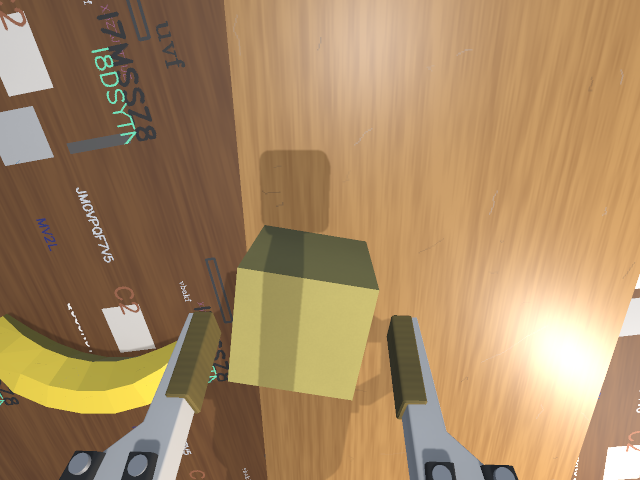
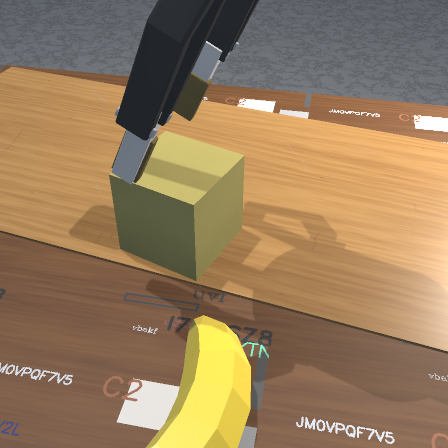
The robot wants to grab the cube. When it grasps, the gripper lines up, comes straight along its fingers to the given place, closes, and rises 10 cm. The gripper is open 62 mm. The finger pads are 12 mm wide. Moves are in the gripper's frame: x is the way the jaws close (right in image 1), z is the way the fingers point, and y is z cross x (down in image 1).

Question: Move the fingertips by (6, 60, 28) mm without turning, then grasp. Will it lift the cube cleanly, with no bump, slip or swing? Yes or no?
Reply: No
